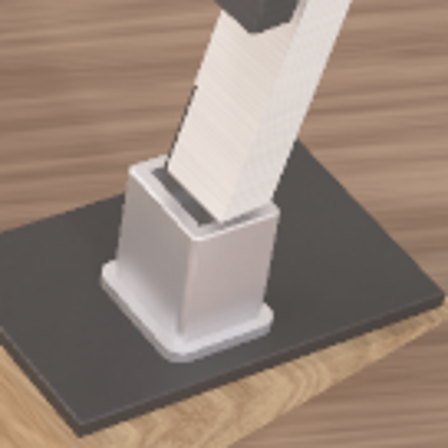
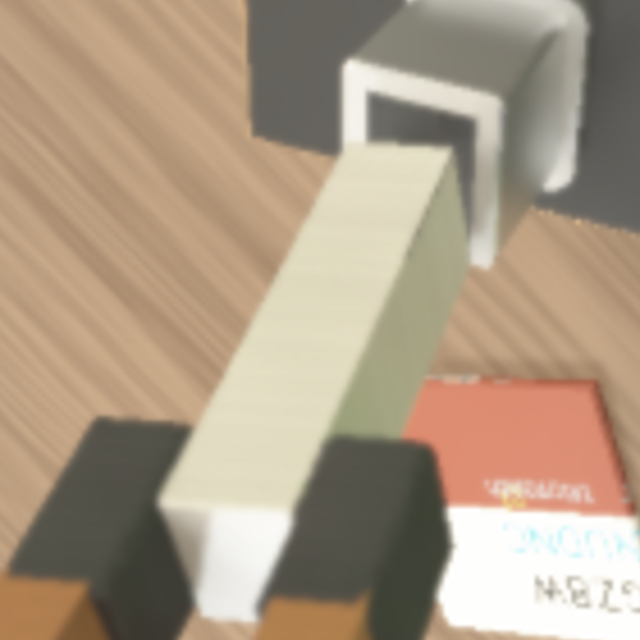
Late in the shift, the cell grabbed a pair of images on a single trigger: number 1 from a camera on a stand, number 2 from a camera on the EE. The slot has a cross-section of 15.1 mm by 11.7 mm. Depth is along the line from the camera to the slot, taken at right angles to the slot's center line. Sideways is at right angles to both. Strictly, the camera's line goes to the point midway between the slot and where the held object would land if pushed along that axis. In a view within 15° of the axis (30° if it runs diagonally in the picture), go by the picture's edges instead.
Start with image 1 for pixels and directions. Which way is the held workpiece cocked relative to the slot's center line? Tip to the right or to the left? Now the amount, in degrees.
Left, 9 deg

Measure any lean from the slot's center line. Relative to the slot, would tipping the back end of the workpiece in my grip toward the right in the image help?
No

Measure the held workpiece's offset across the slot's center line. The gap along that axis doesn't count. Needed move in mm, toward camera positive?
-2 mm

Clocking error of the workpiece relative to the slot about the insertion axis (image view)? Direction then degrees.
CCW 9 deg

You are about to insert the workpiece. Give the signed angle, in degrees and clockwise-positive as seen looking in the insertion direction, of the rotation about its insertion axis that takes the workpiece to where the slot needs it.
+9°

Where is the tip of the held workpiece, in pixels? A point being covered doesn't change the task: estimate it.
(216, 185)

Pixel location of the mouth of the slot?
(204, 188)

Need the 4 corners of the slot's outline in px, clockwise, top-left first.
(148, 170), (209, 151), (261, 206), (200, 226)

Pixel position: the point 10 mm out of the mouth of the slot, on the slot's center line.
(212, 140)

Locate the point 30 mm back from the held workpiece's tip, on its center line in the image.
(270, 47)

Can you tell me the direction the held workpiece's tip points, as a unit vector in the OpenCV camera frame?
[-0.34, 0.70, 0.63]

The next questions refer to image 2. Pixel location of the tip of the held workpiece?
(412, 201)

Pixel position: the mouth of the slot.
(420, 169)

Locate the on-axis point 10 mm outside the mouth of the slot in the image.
(383, 213)

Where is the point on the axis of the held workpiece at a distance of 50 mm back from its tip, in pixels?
(252, 551)

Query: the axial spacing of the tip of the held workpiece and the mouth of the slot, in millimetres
3 mm

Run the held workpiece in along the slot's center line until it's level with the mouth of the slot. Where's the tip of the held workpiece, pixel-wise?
(421, 190)

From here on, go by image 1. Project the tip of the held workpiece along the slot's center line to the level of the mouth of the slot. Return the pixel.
(214, 197)

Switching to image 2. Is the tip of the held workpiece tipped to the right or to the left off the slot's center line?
Left

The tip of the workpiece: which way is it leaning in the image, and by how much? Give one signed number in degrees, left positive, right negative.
8°
